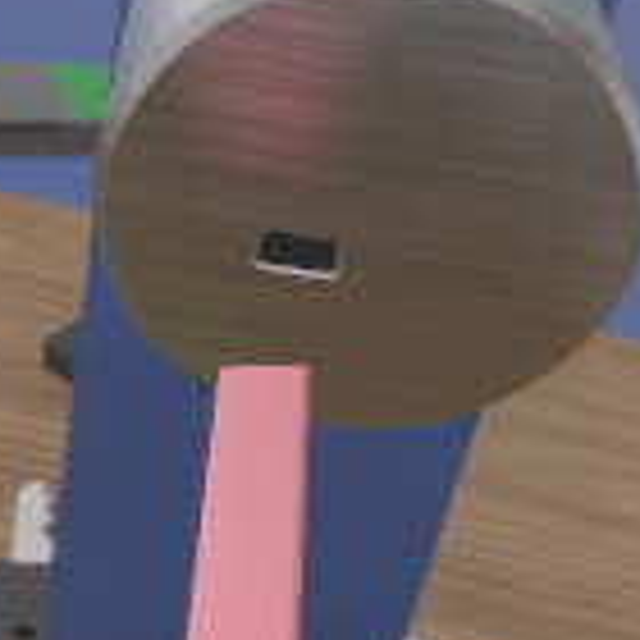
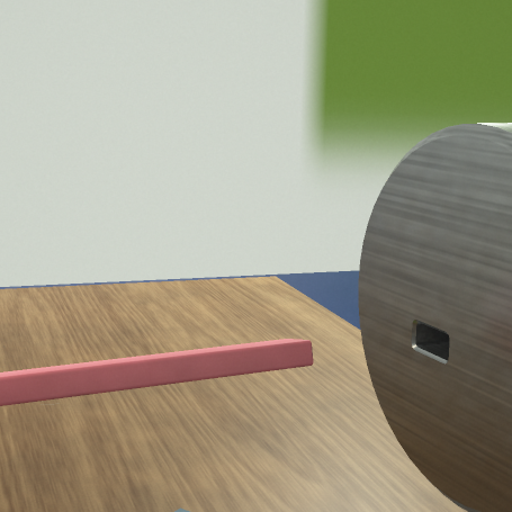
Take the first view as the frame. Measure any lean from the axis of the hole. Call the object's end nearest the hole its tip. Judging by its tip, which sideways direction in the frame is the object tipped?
Right
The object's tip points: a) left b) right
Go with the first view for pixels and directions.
b
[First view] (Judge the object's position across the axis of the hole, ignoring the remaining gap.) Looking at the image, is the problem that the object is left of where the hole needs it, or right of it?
It's left of it.
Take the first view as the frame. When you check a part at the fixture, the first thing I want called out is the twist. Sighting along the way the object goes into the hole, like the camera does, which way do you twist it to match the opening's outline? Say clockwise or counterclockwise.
clockwise
